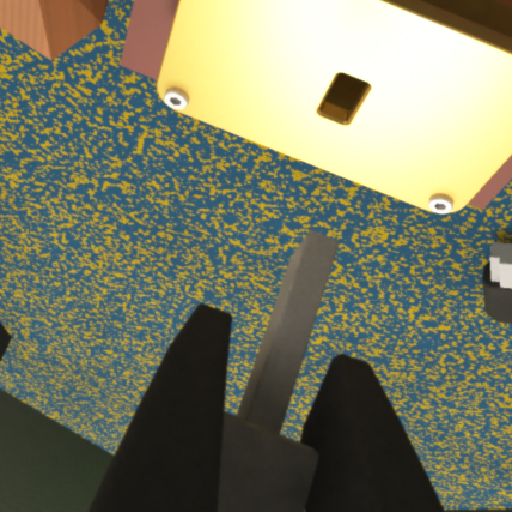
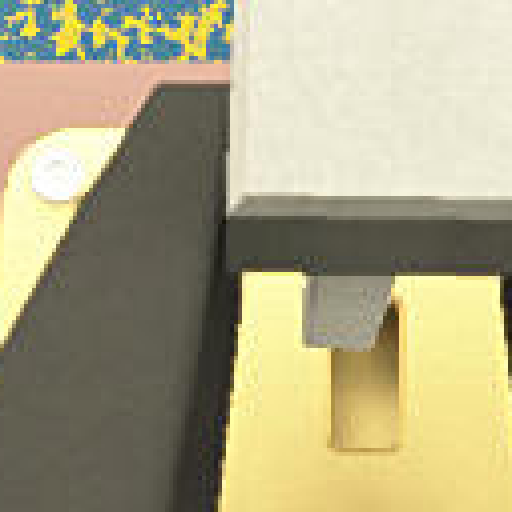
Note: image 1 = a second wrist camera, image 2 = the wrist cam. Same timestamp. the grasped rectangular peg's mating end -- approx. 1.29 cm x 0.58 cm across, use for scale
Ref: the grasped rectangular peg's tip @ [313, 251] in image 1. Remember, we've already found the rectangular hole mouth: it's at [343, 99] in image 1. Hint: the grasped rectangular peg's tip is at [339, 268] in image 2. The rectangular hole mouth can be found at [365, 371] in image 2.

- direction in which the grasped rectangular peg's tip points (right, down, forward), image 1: [0.30, -0.76, 0.58]
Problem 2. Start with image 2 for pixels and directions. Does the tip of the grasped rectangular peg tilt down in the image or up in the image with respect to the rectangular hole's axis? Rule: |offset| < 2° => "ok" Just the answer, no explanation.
ok
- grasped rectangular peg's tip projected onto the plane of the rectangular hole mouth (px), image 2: [336, 342]
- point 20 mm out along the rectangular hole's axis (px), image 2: [369, 335]
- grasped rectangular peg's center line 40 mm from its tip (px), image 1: [246, 458]
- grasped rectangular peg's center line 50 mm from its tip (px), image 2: [380, 83]
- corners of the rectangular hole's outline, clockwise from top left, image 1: [339, 72], [370, 85], [346, 125], [317, 113]
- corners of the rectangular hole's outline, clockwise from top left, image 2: [331, 299], [399, 299], [400, 446], [330, 446]
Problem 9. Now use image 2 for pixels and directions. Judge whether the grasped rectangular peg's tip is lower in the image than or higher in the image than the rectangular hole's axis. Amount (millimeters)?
higher, 2.7 mm
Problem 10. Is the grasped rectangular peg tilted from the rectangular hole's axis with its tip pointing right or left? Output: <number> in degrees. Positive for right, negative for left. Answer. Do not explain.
-2.4
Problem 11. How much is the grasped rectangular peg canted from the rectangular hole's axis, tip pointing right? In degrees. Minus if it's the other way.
-2.4
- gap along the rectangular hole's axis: 35.4 mm
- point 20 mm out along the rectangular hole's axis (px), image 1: [322, 174]
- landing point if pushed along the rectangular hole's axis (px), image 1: [351, 112]
